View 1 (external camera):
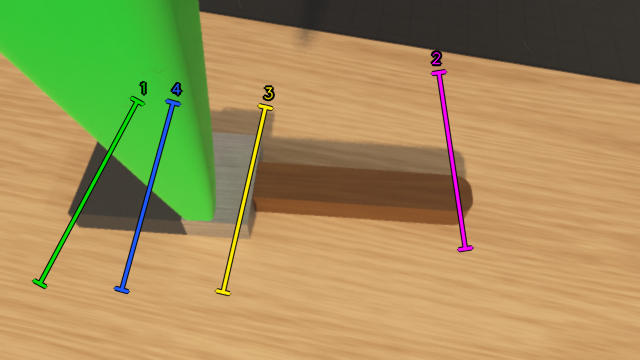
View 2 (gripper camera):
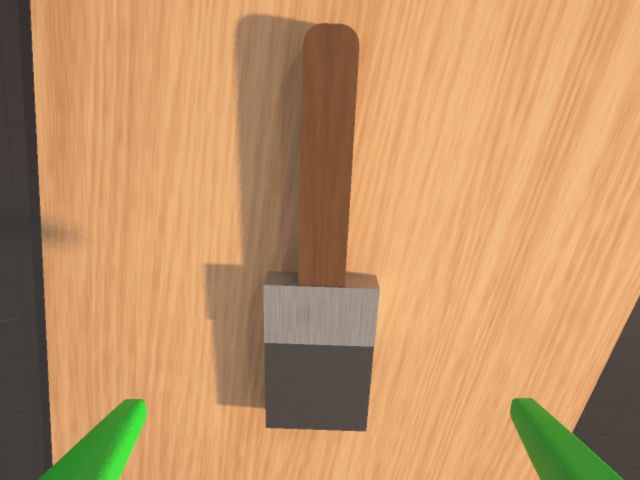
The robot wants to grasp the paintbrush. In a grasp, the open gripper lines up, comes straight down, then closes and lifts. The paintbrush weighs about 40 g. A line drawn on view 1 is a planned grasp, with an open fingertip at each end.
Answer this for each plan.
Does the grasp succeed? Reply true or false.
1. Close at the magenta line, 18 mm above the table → false
